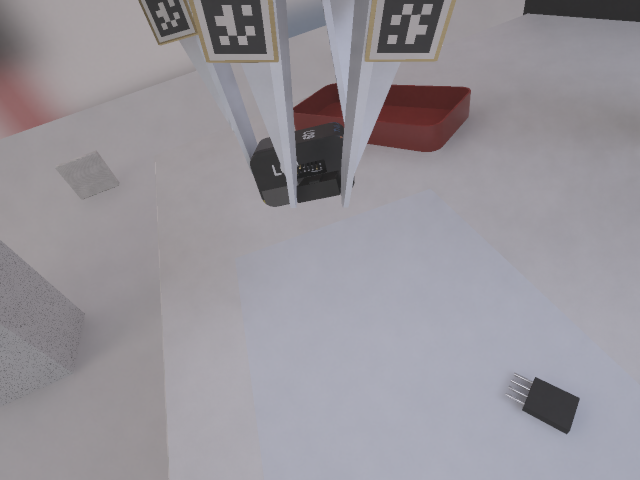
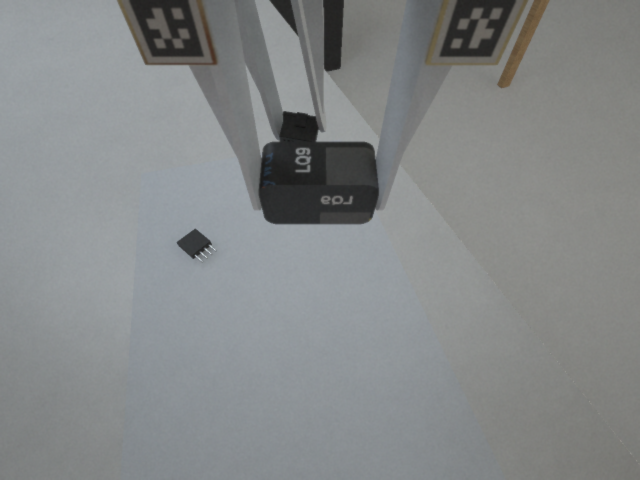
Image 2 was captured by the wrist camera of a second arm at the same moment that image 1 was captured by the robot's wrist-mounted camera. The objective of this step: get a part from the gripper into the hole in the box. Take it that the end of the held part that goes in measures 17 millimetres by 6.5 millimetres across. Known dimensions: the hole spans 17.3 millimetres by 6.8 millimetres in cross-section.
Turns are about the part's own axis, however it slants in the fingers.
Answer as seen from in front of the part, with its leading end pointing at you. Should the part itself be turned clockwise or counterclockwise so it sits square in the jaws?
Counterclockwise
